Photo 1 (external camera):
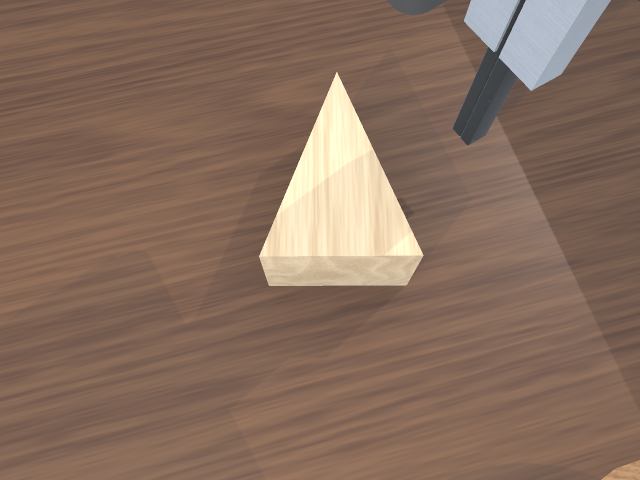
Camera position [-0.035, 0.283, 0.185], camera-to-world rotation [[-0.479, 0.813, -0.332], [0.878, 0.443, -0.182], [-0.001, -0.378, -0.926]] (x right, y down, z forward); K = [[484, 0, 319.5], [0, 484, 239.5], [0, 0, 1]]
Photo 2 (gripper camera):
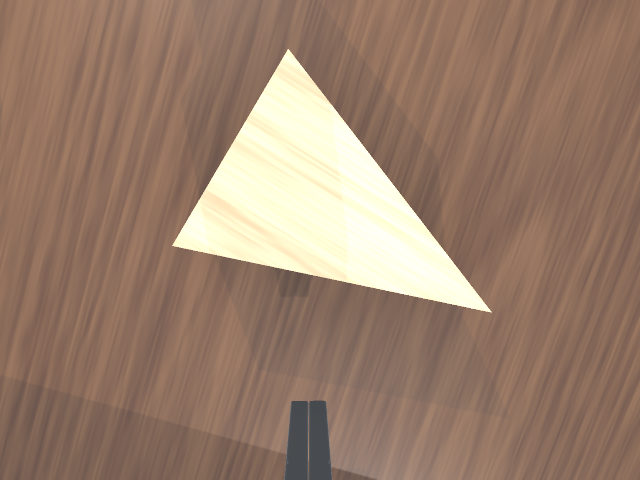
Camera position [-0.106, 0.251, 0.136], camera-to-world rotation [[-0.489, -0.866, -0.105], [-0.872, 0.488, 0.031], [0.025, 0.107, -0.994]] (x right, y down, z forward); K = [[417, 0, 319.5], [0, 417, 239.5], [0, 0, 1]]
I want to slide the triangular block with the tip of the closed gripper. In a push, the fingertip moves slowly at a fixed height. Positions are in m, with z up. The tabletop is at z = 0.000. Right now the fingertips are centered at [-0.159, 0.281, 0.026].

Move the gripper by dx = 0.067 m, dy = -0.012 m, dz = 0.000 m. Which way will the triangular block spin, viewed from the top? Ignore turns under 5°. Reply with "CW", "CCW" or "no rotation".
CW

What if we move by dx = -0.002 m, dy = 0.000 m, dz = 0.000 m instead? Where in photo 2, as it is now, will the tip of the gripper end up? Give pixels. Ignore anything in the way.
[312, 422]

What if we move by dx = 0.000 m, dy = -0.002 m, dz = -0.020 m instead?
[314, 380]

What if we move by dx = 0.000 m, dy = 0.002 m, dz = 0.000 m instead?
[303, 418]

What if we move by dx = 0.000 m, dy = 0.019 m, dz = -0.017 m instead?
[257, 415]
